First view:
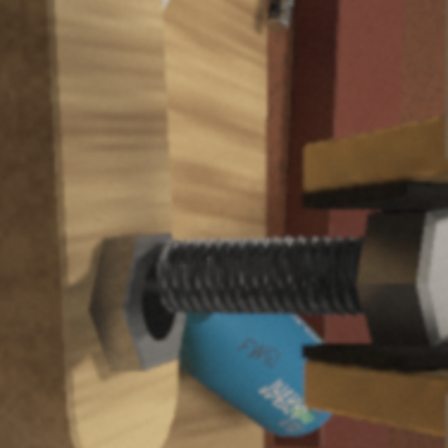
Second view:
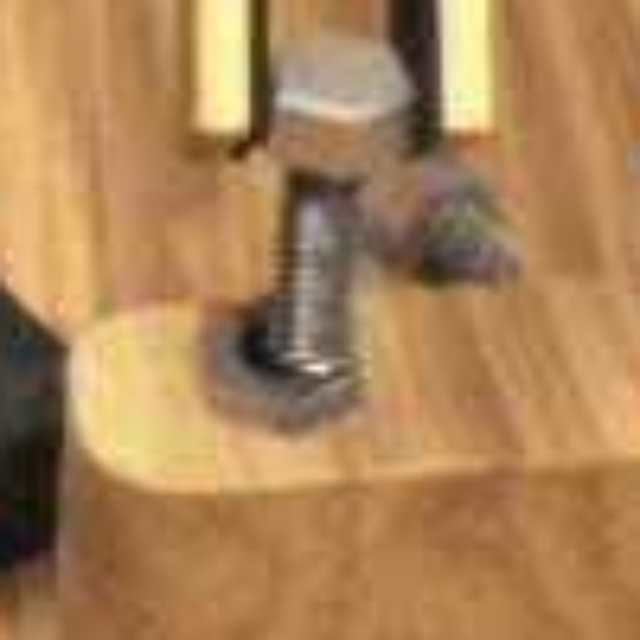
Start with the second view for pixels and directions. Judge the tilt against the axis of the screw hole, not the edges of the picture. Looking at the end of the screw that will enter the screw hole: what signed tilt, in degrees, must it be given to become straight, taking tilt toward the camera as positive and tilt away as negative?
-3.1°
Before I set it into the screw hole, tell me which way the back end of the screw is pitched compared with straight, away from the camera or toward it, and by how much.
Away from the camera by 3.1°
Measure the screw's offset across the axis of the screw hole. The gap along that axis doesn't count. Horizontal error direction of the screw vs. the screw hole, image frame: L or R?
R
